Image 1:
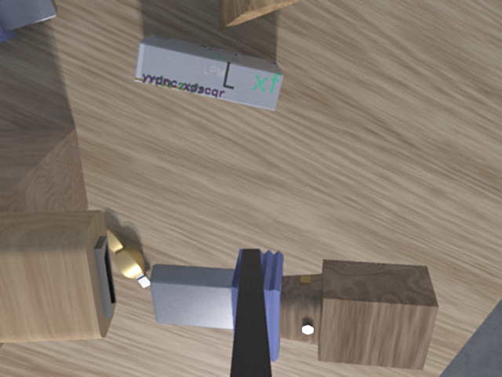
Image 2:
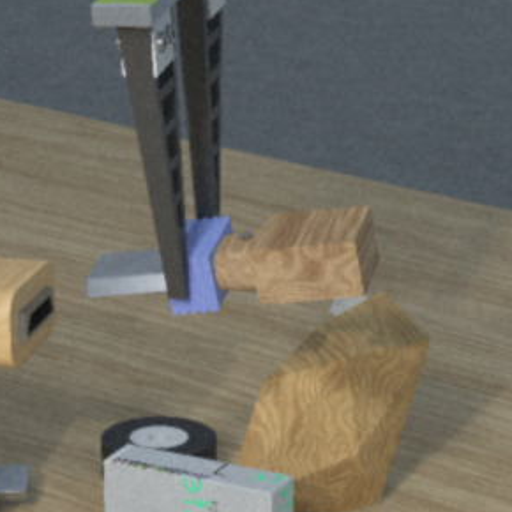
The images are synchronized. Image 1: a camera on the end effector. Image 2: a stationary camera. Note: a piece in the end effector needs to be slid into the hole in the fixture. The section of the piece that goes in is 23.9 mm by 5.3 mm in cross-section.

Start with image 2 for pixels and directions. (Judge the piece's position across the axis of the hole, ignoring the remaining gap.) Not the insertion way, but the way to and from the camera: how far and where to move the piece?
4 mm farther from the camera
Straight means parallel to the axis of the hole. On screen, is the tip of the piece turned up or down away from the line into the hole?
down
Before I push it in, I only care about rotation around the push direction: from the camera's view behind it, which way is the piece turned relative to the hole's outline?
Counterclockwise
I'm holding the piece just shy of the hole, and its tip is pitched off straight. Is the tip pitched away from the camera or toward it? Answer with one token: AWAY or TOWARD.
AWAY
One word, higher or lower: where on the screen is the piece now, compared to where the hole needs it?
higher
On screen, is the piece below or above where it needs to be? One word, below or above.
above
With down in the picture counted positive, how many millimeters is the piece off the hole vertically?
-13 mm
